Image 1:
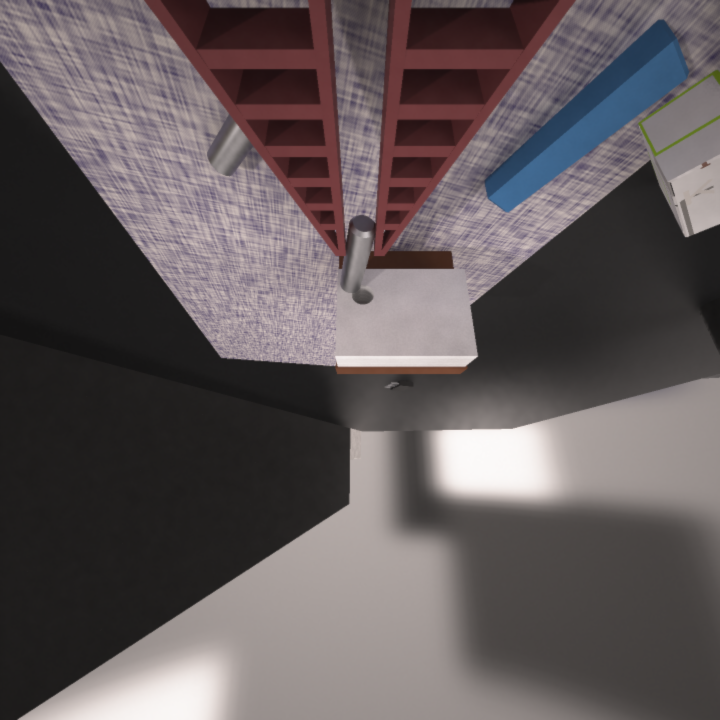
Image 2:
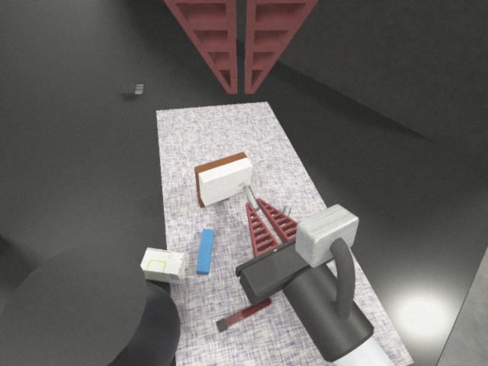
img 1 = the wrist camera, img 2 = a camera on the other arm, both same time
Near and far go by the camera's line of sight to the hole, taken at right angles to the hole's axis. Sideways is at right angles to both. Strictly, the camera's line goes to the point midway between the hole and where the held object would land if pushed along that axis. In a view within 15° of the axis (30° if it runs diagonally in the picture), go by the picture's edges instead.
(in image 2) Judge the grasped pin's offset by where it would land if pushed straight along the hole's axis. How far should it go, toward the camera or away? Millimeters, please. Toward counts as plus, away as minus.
+7.4 mm
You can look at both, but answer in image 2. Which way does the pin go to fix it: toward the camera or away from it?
Toward the camera, 7.4 mm.
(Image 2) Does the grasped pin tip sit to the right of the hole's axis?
yes
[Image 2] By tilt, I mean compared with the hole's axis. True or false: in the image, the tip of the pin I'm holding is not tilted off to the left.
True
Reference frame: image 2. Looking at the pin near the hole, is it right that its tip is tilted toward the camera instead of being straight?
No
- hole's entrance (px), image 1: (362, 294)
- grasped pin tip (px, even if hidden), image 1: (350, 285)
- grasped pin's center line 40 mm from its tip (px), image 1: (362, 226)
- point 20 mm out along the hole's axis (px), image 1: (363, 270)
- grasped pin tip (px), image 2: (245, 186)
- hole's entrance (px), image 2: (241, 185)
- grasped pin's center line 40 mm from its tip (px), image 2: (256, 209)
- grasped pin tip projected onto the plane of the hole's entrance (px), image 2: (245, 186)
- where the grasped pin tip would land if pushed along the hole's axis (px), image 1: (350, 286)
